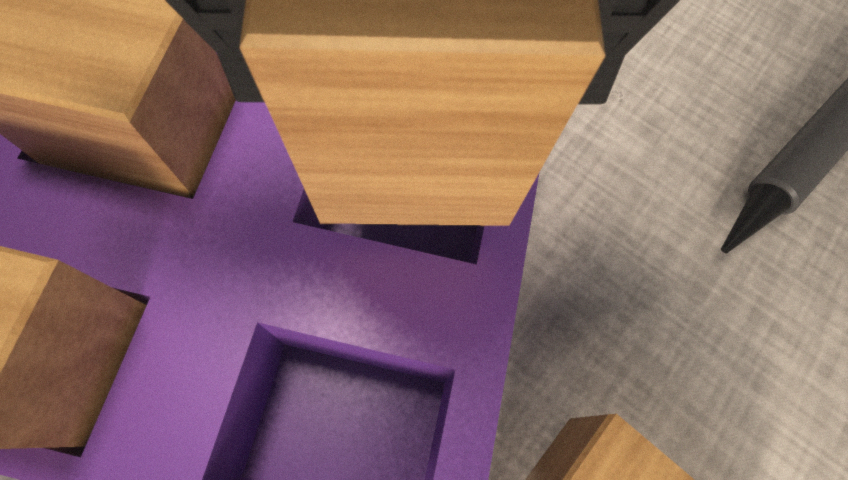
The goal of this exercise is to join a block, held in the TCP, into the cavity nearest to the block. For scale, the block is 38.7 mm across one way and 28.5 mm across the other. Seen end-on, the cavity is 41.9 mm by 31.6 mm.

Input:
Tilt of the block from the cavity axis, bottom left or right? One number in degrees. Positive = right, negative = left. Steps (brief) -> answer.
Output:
Bottom at (415, 163)
30 mm back along its center line: (419, 79)
If it were straight, that would be at (420, 71)
The difference has a component of 1.5 px left
At about 6.23 px/mm, that's 1.5 / 6.23 = 0.2 mm
Its top leans asin(0.2 / 30) = 0° that way
=> 0
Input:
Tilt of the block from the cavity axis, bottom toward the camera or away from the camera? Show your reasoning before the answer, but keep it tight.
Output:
Bottom at (415, 163)
30 mm back along its center line: (419, 79)
If it were straight, that would be at (420, 71)
The difference has a component of 7.2 px toward the camera
At about 5.11 px/mm, that's 7.2 / 5.11 = 1.4 mm
Its top leans asin(1.4 / 30) = 3° that way, so its bottom points away from the camera
=> away
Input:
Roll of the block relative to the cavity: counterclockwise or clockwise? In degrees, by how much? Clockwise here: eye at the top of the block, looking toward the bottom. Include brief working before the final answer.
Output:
Across its bottom, its midline runs from (329, 162) to (500, 165)
Matched to the cavity, that would run from (332, 145) to (499, 182)
So it's rolled about 13° counterclockwise
=> counterclockwise, 13 degrees
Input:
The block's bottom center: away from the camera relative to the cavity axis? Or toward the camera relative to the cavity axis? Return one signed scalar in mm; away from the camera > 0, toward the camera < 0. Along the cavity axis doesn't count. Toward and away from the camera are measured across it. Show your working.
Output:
Bottom at (415, 163), cavity at (400, 180)
Gap along the axis ≈ 8.8 mm
Pushed straight in, it lands at (414, 182)
Its miss has a component of 1.1 px toward the camera
Scale that way ≈ 3.87 px/mm
Offset = 1.1 / 3.87 = 0.3 mm
=> -0.3
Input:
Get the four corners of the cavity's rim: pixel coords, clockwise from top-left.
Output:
(332, 105), (501, 143), (476, 264), (292, 222)
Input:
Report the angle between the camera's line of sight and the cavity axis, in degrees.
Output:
27 degrees
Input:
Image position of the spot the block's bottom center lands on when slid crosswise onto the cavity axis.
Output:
(401, 162)
